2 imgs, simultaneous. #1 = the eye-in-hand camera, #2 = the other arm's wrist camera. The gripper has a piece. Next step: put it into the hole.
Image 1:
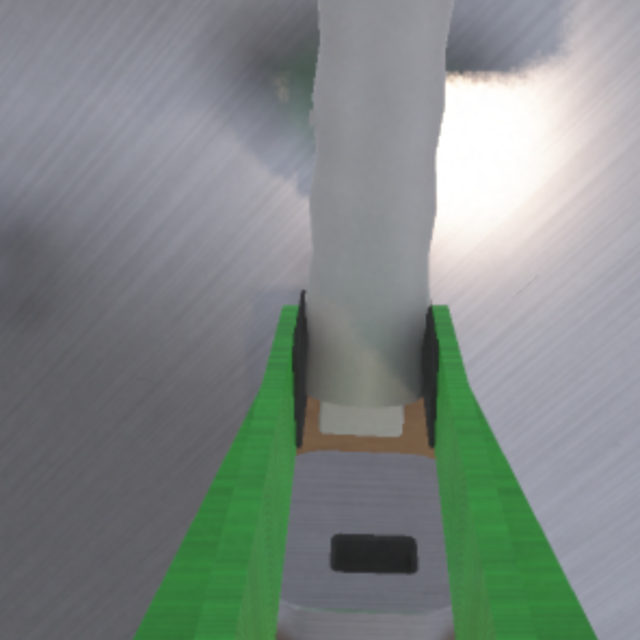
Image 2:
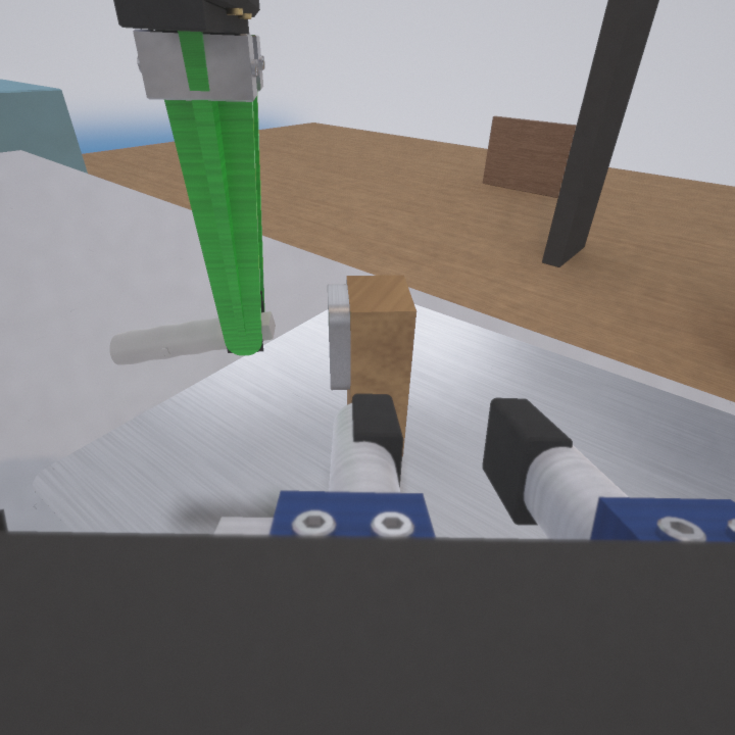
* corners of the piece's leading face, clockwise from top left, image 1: [322, 415], [397, 418], [399, 437], [320, 433]
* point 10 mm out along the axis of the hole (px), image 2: [307, 320]
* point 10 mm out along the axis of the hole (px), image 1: [376, 507]
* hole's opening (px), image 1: [374, 553]
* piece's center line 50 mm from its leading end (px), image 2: [168, 341]
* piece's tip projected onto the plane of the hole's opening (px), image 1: [354, 552]
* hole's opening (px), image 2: [328, 320]
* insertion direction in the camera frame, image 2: [1.00, -0.03, 0.08]
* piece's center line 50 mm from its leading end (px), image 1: [379, 107]

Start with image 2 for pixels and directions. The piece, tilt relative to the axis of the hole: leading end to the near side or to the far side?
near side

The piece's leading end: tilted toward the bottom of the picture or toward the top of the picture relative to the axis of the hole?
up

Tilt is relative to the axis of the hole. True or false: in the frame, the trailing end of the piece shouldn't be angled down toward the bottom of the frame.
True
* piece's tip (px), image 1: [360, 425]
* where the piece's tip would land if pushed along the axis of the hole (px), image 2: [328, 323]
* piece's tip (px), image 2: [272, 325]

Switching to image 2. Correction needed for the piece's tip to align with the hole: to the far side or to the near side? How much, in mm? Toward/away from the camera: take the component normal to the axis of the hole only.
far side, 3 mm

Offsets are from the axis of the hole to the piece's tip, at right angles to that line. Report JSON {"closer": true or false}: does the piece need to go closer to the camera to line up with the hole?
{"closer": false}
